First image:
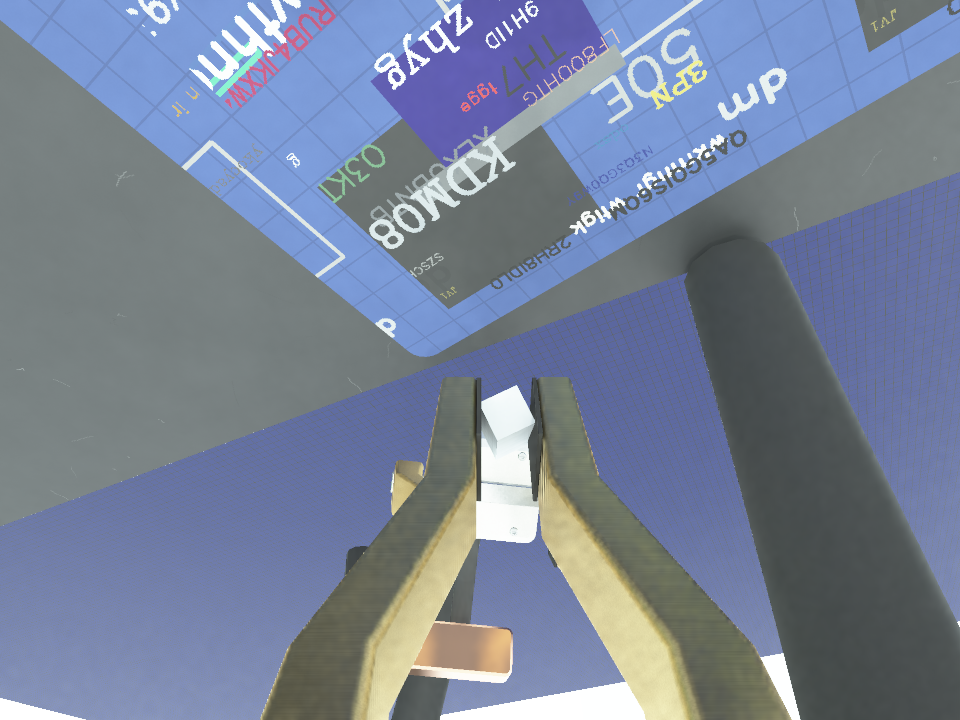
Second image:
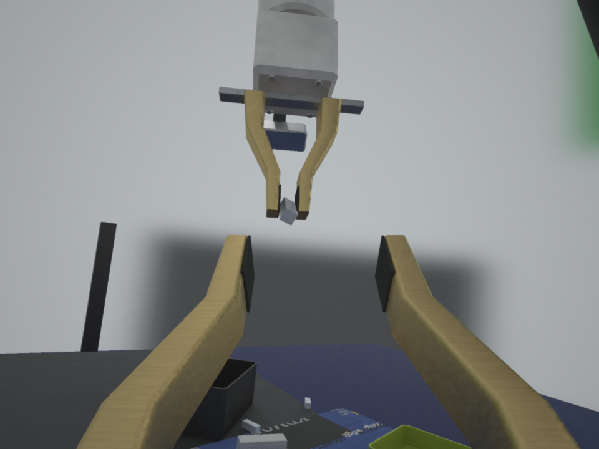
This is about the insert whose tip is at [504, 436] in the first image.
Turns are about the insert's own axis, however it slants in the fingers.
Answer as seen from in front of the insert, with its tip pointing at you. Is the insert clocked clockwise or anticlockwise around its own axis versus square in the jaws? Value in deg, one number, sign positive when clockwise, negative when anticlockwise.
25.5
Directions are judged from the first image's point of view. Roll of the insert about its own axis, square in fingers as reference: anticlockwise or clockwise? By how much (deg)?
anticlockwise, 25.5 degrees
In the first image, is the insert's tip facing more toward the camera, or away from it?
away
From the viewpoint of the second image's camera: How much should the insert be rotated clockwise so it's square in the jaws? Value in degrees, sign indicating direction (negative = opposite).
-25.5
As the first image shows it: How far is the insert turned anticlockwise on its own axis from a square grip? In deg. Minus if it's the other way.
25.5
